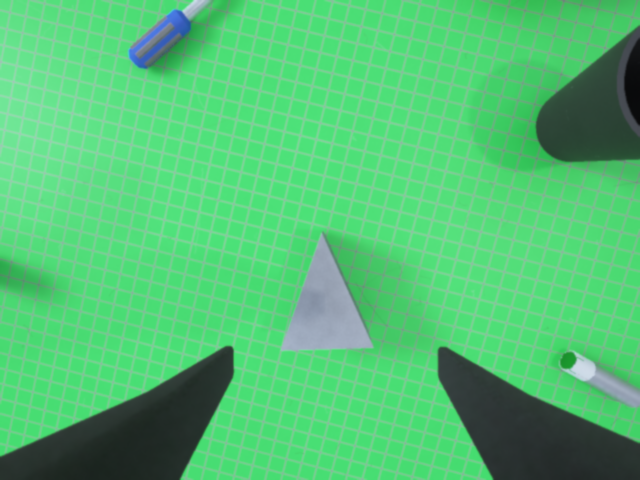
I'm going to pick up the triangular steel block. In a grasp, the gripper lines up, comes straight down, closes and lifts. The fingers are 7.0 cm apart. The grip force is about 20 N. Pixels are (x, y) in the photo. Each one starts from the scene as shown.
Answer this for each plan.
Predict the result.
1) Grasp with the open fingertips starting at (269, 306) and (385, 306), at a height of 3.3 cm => It's held firmly, and lifts cleanly.
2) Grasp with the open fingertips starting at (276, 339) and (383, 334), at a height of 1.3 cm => It's held firmly, and lifts cleanly.
